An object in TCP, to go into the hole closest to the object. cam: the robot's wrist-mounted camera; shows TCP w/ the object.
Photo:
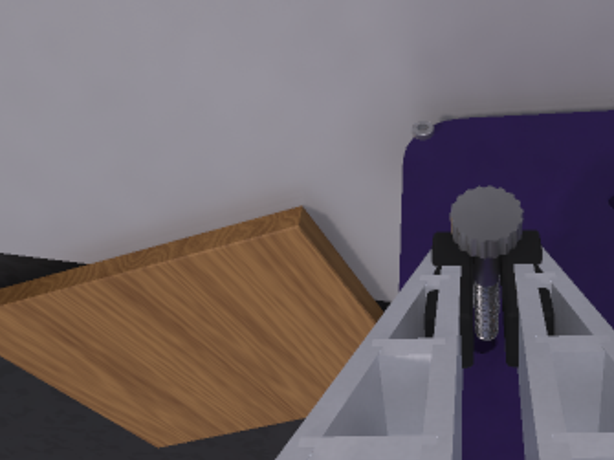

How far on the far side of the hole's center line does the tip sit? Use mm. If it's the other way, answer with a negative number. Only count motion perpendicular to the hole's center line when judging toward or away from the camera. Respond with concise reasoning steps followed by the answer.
Tip at (486, 330), hole at (482, 338)
Gap along the axis ≈ 1.9 mm
Pushed straight in, it lands at (486, 335)
Its miss has a component of 3.2 px further from the camera
Scale that way ≈ 4.18 px/mm
Offset = 3.2 / 4.18 = 0.8 mm
Answer: 0.8
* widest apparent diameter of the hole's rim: 27 px
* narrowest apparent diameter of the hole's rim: 23 px
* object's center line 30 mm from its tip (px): (486, 241)
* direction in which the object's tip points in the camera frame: [0.02, 0.67, 0.75]
